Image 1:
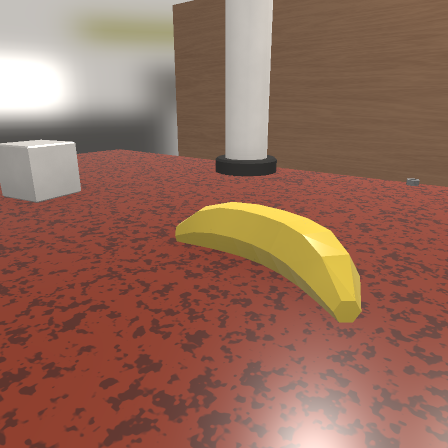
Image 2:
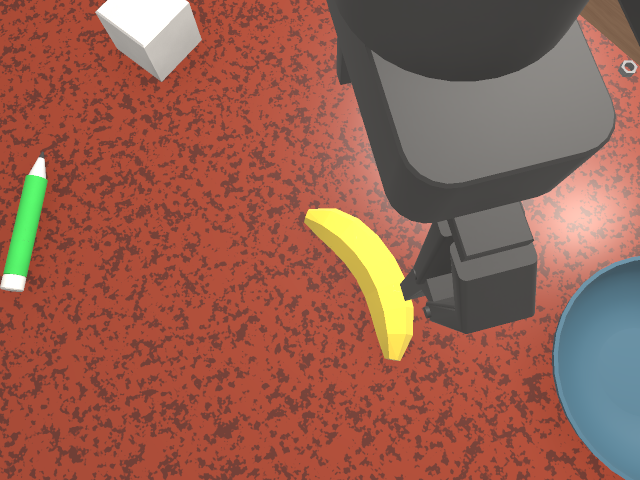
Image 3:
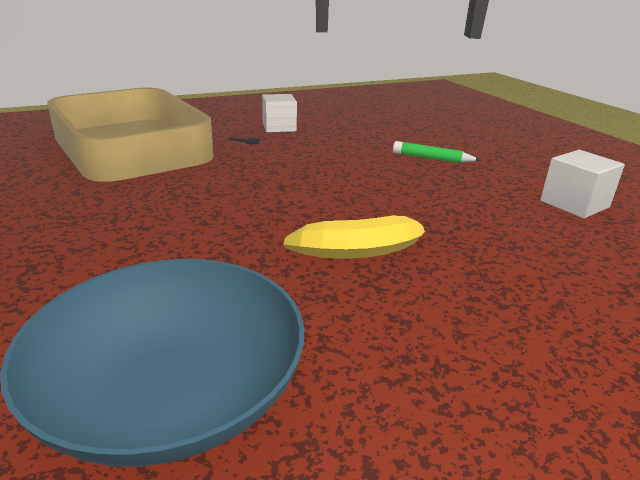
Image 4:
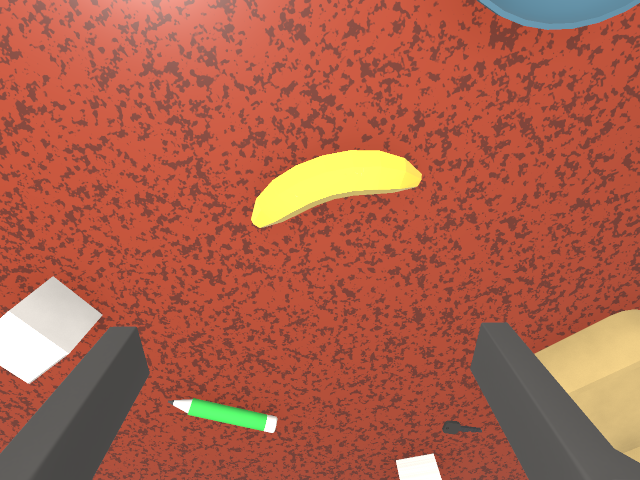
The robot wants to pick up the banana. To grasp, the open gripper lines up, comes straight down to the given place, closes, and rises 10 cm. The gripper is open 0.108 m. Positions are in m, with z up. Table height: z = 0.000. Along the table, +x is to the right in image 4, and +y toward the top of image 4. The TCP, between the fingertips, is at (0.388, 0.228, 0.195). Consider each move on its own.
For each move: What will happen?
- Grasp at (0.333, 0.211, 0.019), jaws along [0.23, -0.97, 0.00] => A finger catches its edge, and pushes it aside.
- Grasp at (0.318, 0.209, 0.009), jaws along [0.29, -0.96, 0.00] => The fingers miss it, and close on air.
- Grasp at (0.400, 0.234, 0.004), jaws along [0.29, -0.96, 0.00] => It's held firmly, and lifts cleanly.
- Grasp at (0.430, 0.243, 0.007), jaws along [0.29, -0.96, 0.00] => It's held firmly, and lifts cleanly.
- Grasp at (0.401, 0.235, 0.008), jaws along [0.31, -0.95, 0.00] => It's held firmly, and lifts cleanly.
